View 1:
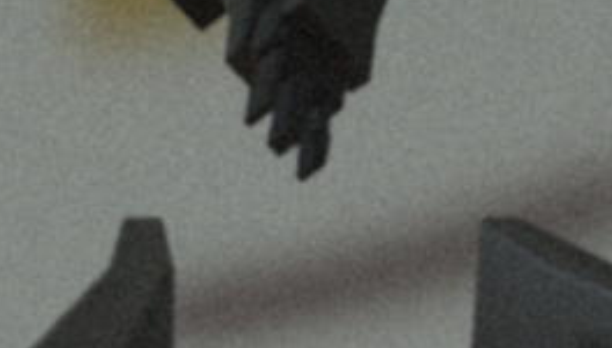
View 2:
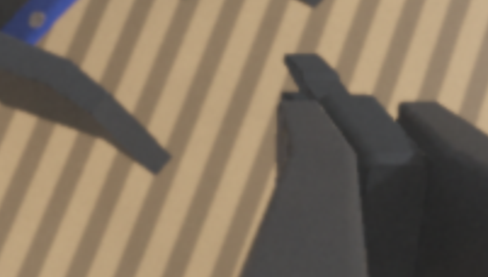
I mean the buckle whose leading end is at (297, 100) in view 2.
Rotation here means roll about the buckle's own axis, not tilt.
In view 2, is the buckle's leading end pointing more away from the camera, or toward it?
Away
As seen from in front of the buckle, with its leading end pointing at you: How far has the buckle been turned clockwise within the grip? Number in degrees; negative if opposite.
-3
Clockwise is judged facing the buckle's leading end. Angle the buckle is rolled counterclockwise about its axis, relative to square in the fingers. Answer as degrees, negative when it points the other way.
3
